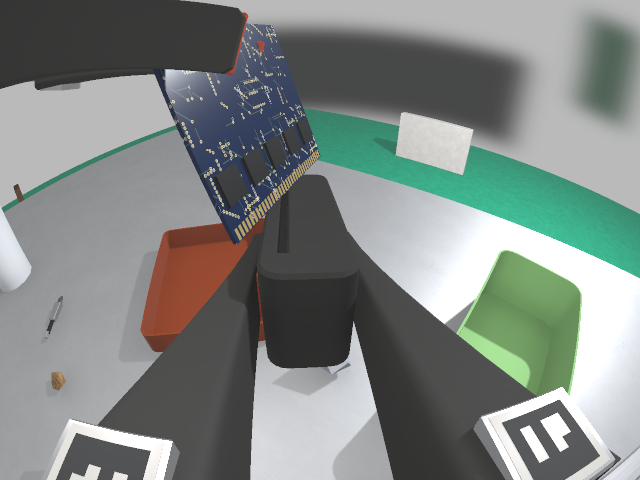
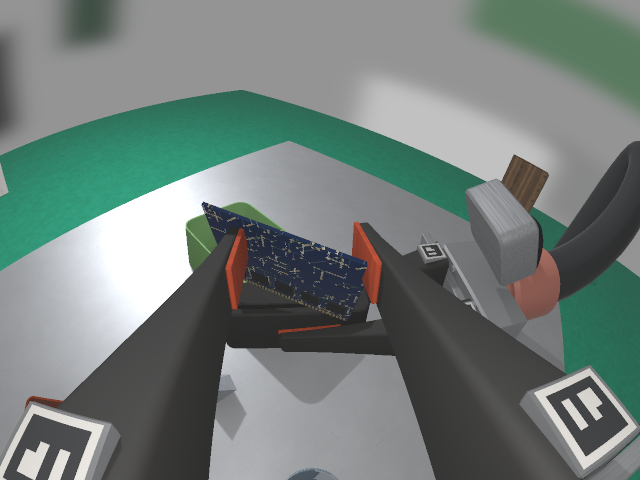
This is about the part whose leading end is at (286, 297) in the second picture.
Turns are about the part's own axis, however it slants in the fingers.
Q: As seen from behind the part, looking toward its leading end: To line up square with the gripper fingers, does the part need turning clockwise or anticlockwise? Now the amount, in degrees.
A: anticlockwise, 25 degrees

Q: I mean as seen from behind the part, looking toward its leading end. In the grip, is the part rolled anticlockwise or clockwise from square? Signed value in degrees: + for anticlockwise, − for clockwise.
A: -25

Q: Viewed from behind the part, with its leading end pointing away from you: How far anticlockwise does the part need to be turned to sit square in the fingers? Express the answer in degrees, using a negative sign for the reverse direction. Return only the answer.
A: 25

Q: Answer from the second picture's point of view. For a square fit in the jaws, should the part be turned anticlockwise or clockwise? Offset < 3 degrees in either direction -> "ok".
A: anticlockwise
